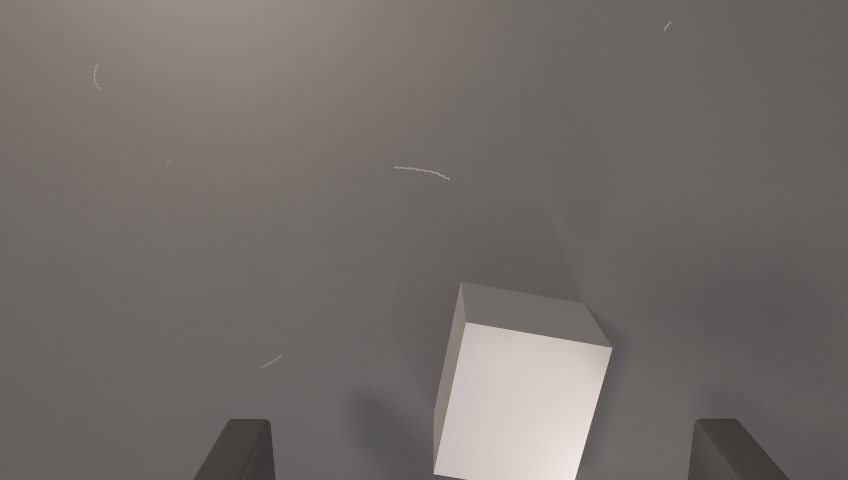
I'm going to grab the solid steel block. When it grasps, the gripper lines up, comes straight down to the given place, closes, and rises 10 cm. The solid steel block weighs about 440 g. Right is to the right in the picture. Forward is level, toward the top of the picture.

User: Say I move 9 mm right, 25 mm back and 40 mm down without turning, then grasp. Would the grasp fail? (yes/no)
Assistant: no

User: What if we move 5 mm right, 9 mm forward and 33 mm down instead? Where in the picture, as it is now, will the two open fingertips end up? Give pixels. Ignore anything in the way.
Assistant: (317, 358) and (664, 357)

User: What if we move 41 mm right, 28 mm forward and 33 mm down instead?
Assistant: (445, 296) and (805, 294)

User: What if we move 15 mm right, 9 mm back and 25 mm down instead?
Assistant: (350, 428) and (704, 428)
